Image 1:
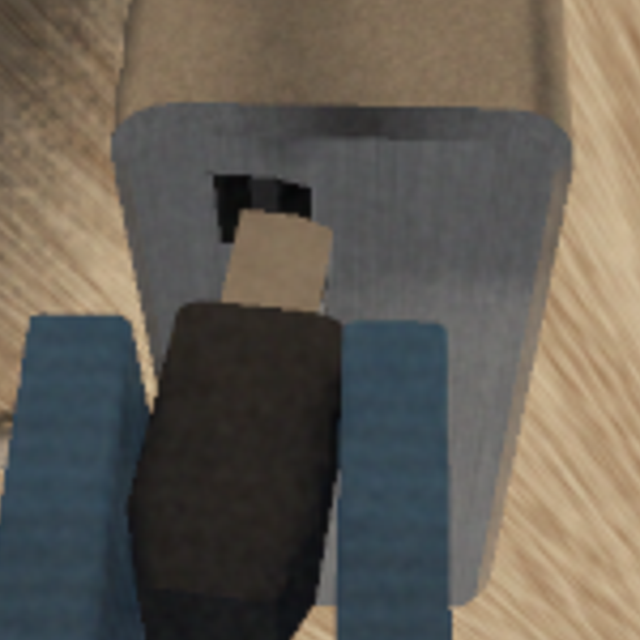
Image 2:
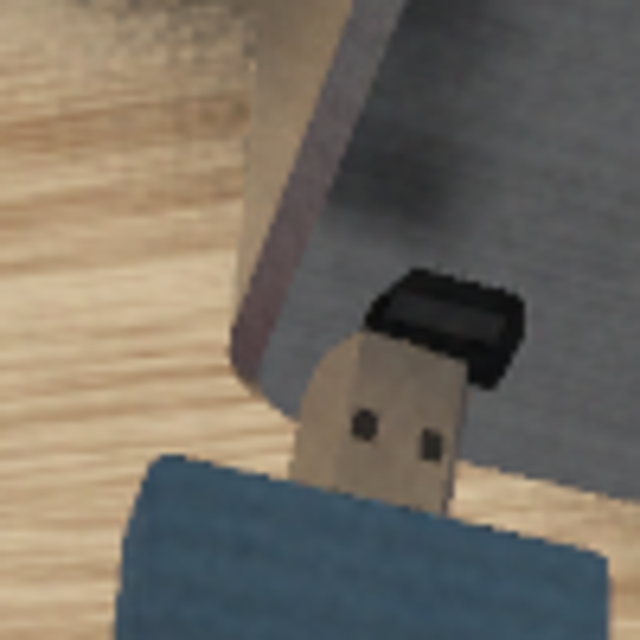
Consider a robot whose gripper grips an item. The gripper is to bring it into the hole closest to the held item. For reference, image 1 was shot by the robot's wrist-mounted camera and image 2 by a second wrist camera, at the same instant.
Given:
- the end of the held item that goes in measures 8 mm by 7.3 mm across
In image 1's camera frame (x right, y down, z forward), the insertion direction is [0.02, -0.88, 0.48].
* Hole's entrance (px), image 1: (264,210)
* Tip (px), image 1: (289,248)
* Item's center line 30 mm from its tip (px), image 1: (223,558)
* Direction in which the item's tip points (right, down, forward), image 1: [0.13, -0.82, 0.56]
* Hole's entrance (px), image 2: (445,328)
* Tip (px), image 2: (394,381)
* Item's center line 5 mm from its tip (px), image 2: (379,460)
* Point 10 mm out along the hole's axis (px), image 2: (440,472)
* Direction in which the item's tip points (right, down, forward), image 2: [0.14, -0.90, 0.41]
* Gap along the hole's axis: 6.8 mm
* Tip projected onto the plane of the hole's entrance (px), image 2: (398,282)
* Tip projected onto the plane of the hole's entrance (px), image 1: (292,183)

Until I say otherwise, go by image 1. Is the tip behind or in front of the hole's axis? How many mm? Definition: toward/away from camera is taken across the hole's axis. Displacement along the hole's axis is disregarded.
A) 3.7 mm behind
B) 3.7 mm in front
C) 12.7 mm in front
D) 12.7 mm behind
B

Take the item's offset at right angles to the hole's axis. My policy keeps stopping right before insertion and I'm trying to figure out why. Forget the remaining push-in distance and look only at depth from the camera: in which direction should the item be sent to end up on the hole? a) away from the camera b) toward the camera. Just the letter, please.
a

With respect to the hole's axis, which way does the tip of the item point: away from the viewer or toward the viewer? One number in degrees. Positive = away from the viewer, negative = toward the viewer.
4.8

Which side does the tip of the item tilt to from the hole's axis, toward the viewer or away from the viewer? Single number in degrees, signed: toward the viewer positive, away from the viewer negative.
-4.8

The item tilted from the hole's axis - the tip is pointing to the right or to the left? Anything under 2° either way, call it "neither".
Right

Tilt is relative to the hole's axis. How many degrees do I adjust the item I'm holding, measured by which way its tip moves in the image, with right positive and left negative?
-6.6°

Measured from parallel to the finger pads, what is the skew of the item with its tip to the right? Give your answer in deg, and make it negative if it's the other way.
6.3
